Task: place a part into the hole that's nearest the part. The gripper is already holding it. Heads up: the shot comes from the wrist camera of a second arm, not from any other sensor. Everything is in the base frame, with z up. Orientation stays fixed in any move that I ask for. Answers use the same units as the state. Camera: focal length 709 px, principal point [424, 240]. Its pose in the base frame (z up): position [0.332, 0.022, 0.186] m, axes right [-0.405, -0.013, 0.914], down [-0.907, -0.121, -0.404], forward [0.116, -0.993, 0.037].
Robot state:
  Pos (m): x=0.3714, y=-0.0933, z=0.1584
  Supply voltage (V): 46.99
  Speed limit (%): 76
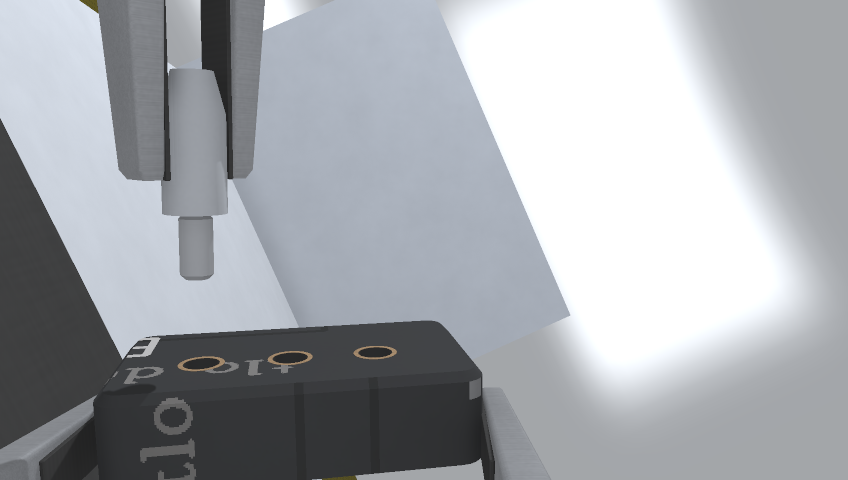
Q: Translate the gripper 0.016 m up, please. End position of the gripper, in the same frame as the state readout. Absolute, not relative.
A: x=0.3714, y=-0.0933, z=0.1744
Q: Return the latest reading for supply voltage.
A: 46.99 V
